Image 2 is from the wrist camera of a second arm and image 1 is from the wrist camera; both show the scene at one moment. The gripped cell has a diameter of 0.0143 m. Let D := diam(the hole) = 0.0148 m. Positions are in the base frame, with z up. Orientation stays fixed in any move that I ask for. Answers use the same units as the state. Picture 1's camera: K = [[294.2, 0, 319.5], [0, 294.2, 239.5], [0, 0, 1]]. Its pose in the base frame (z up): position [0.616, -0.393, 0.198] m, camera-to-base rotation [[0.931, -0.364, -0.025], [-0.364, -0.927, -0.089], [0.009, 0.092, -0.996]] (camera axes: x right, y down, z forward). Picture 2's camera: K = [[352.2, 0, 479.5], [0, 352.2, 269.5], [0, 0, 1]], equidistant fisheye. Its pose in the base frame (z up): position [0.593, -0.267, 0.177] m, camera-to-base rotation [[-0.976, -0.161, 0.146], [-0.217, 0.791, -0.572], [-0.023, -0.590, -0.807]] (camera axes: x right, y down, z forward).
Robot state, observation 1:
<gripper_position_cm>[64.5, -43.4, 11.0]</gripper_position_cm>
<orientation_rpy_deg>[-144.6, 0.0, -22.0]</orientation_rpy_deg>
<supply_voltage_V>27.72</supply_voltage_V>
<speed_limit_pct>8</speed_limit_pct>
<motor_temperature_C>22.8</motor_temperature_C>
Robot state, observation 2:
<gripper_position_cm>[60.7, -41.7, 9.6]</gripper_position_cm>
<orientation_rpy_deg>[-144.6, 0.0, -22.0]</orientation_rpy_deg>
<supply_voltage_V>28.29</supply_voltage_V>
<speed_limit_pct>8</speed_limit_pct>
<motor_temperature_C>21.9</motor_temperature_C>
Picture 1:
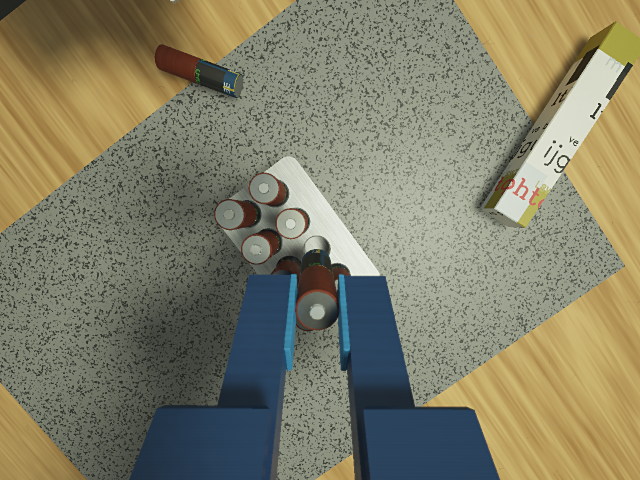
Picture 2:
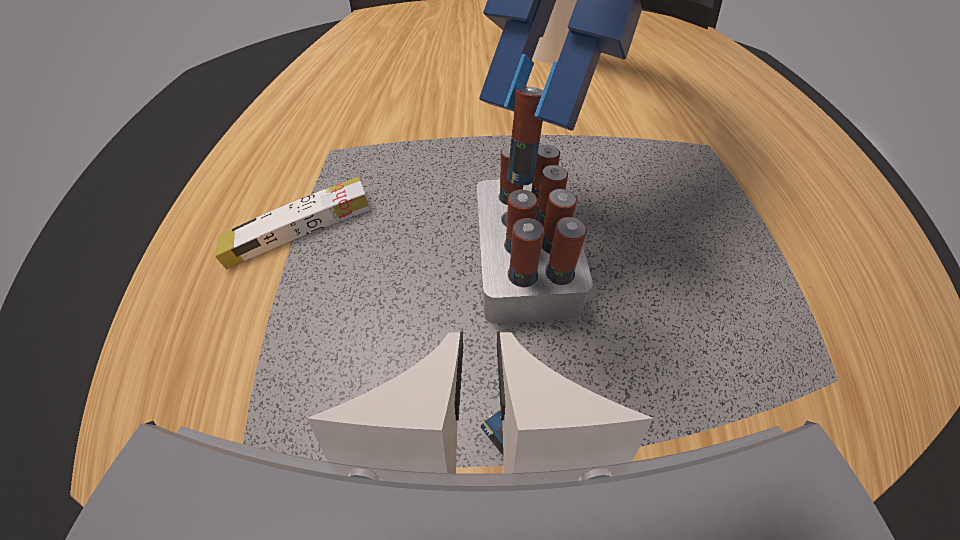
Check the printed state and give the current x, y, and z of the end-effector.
[60.7, -41.7, 9.6]

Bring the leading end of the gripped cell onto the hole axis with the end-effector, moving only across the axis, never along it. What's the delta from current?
[0.1, 0.3, 0.0]

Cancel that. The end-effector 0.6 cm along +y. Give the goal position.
[60.7, -41.1, 9.6]
